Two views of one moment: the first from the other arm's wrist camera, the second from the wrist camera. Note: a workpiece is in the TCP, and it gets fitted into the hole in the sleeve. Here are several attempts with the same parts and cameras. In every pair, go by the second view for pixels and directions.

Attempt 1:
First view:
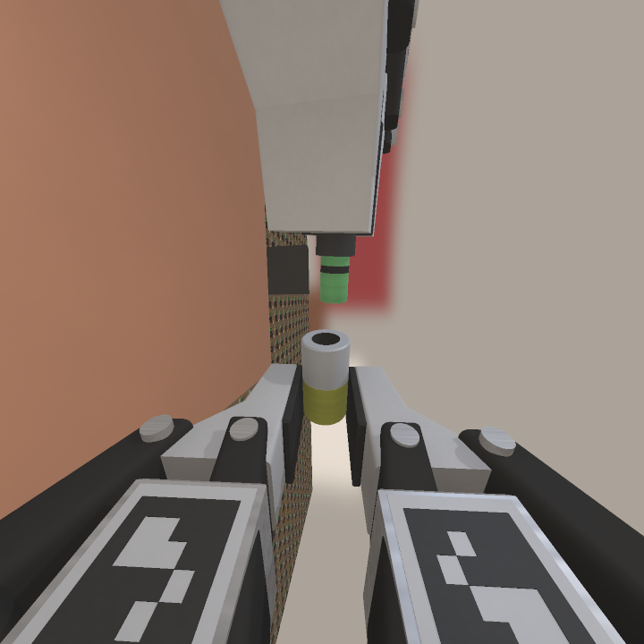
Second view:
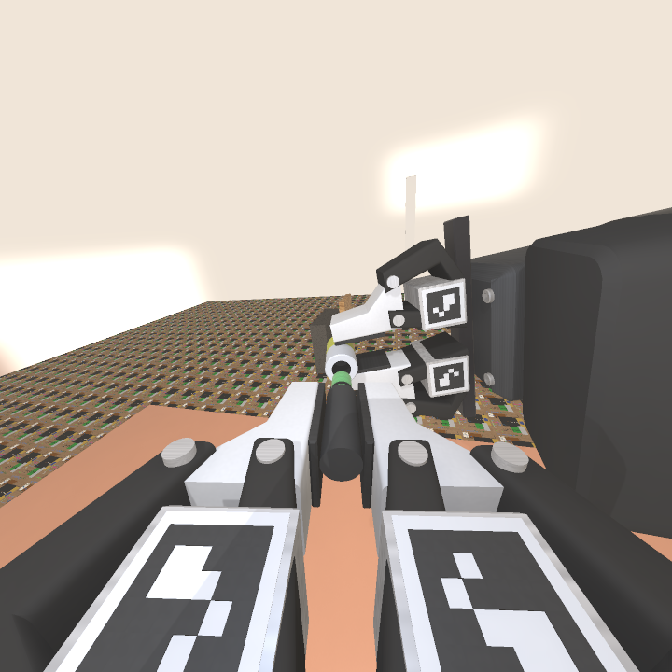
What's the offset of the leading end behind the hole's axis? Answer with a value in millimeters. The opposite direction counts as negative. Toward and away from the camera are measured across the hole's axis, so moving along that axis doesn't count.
-1.8

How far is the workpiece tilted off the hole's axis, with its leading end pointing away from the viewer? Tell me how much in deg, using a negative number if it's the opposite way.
0.7
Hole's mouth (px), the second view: (341,369)
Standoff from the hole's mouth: 10.7 mm

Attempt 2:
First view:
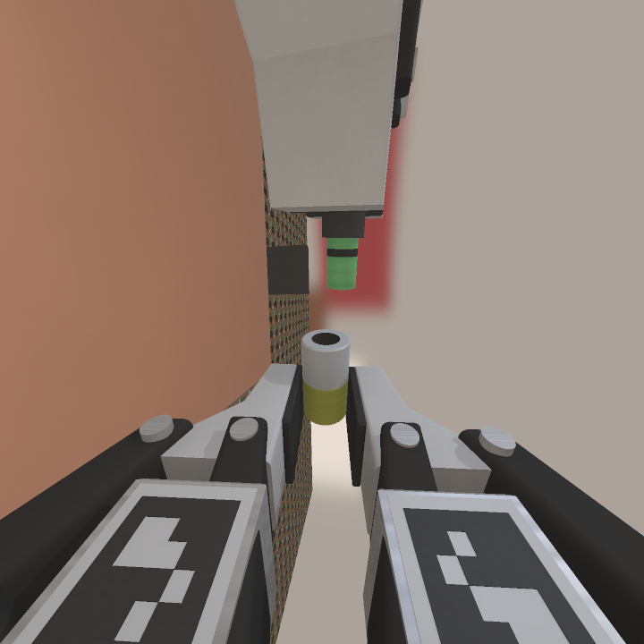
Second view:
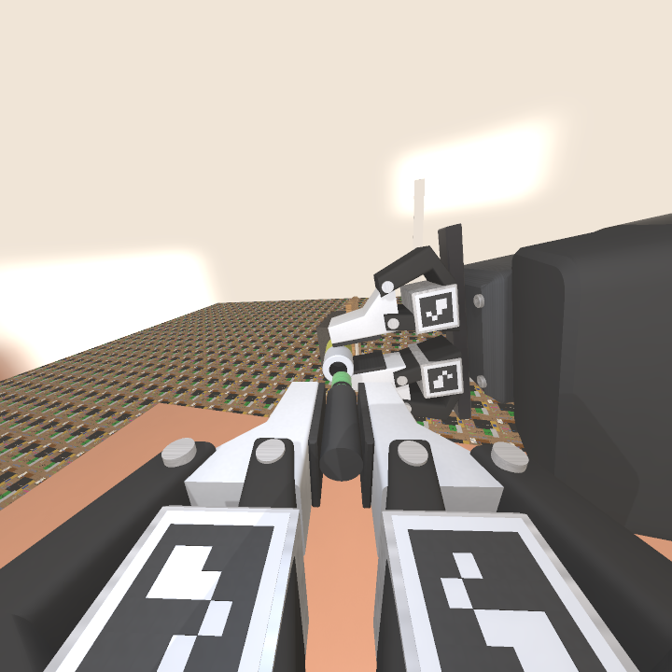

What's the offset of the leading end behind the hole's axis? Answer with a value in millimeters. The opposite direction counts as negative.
-3.8

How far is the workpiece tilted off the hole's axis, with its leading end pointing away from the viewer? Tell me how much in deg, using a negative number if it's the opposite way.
0.0
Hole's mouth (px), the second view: (338,370)
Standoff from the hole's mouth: 14.6 mm

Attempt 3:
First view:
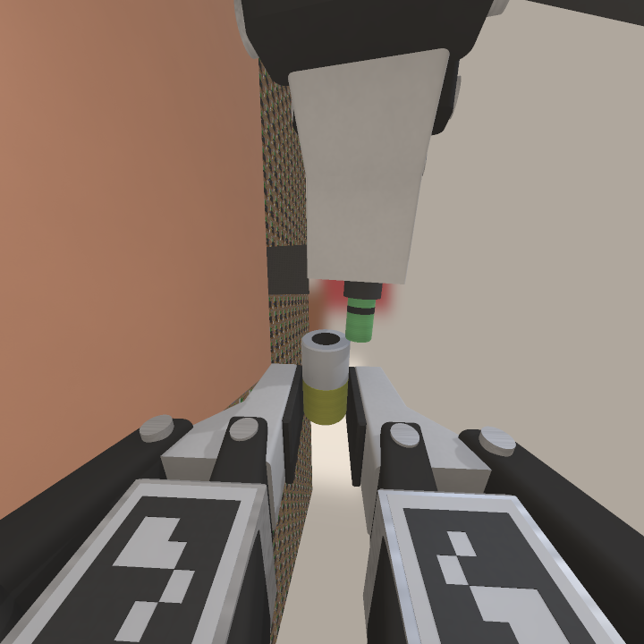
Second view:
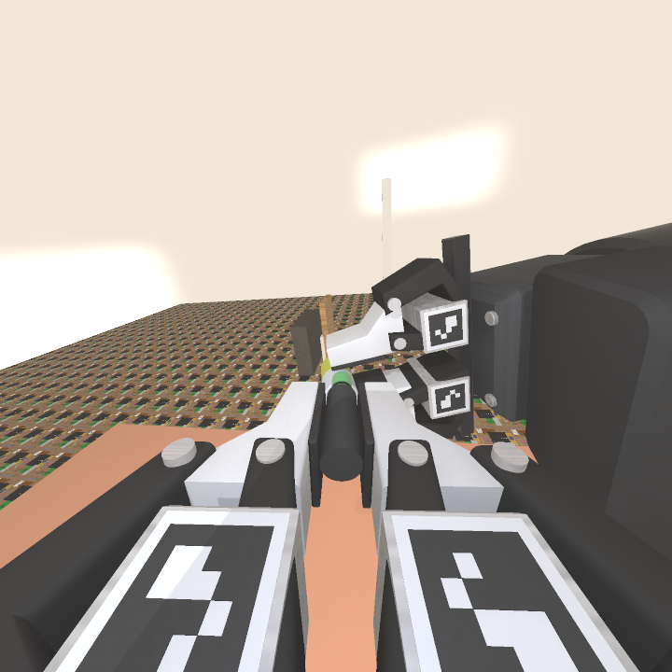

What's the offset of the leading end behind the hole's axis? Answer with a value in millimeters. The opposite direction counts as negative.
-8.4

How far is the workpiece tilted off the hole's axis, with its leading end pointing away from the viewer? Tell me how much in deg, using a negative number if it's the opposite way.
1.9
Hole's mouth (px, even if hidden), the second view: (341,398)
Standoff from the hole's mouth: 1.2 mm
